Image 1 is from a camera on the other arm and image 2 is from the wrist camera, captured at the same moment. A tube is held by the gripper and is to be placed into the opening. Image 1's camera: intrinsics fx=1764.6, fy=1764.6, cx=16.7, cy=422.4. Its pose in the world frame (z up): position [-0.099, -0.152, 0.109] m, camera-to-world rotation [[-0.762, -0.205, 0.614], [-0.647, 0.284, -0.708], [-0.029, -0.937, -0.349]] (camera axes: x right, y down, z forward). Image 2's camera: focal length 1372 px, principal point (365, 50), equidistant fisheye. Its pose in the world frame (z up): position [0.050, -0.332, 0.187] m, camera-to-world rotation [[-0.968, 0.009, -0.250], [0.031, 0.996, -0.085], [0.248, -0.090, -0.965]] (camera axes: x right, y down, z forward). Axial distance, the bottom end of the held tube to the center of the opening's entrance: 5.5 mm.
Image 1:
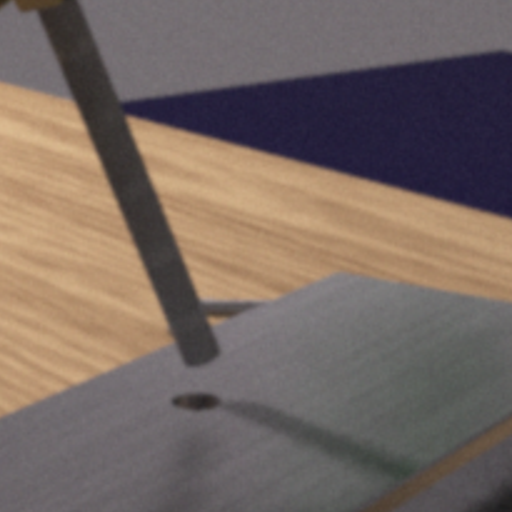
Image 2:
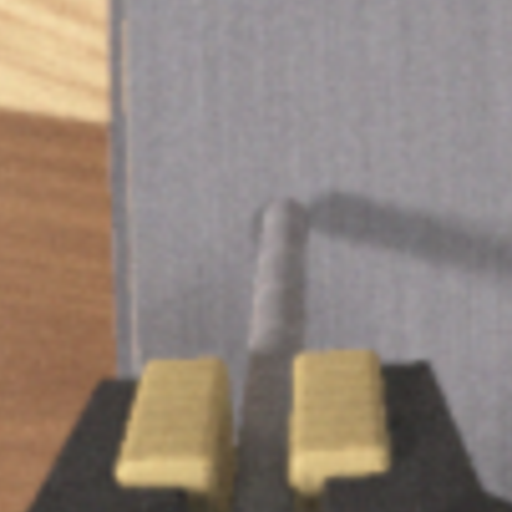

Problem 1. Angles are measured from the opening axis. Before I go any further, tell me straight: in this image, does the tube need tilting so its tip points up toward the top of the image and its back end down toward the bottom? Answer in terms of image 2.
No

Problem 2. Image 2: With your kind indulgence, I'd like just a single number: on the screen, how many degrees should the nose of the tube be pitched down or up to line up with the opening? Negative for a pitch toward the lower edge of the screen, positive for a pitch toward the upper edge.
-18°

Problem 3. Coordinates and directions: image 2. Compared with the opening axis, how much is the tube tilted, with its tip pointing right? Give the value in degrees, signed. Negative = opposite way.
12

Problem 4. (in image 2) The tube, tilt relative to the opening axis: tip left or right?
Right

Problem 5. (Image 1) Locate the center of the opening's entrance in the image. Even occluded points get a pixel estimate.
(197, 401)

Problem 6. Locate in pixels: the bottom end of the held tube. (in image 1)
(202, 357)

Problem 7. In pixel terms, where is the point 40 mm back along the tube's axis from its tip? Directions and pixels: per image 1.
(83, 68)

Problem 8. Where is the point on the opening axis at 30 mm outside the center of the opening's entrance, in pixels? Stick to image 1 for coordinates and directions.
(198, 166)

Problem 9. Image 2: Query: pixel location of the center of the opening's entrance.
(279, 228)

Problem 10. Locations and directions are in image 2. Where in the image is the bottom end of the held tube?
(286, 218)

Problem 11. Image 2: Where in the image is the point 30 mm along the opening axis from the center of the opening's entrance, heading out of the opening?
(339, 240)

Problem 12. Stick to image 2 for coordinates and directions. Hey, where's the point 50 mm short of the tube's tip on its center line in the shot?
(270, 441)

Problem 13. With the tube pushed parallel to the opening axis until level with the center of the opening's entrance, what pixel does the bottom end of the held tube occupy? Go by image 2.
(277, 217)

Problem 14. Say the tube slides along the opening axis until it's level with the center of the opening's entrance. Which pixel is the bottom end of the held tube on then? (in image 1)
(202, 398)

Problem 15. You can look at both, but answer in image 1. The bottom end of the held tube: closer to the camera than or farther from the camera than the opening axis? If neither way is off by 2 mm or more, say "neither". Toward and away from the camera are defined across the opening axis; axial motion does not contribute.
neither
